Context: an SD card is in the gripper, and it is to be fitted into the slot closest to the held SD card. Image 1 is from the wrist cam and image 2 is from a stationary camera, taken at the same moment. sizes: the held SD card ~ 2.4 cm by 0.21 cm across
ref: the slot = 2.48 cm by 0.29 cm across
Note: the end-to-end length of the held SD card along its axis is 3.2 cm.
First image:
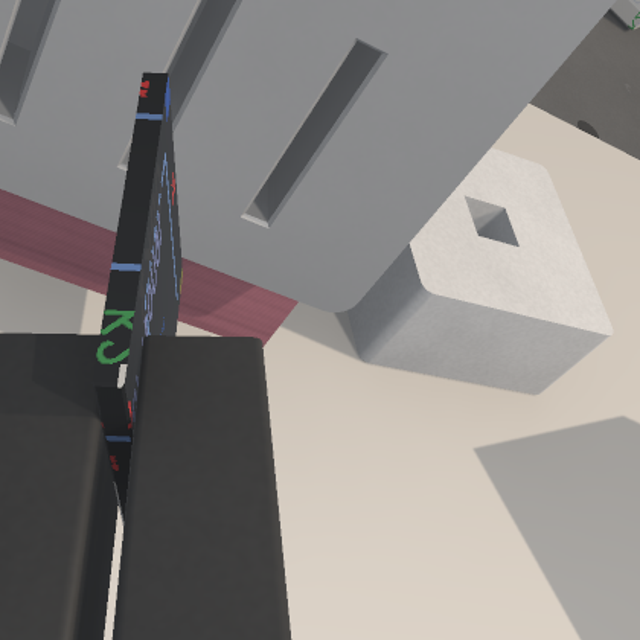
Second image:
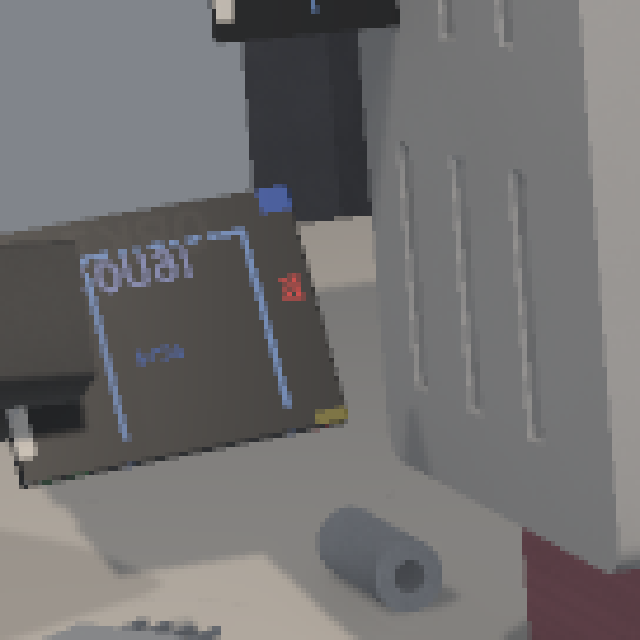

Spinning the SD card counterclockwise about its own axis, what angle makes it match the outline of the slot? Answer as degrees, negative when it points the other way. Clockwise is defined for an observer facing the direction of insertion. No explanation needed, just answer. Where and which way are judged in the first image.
-26
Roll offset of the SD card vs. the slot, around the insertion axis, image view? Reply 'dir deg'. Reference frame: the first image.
ccw 26
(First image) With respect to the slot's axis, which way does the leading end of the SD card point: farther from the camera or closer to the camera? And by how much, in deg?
Closer, 3 deg
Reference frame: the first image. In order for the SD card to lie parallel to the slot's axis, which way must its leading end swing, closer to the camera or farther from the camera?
Farther
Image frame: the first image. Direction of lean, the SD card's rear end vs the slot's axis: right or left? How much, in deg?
Left, 1 deg
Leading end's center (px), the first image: (165, 182)
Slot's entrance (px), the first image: (177, 84)
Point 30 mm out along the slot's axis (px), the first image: (153, 298)
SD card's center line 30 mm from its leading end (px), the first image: (129, 456)
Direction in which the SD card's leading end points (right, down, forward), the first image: [0.04, -0.85, 0.53]
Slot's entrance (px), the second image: (466, 285)
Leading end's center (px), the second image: (315, 302)
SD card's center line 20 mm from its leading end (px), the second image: (117, 340)
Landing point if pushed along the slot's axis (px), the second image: (465, 283)
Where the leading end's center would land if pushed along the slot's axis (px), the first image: (176, 81)
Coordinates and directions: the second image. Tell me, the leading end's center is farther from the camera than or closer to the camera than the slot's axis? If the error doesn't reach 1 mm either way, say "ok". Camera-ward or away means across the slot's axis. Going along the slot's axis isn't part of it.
ok
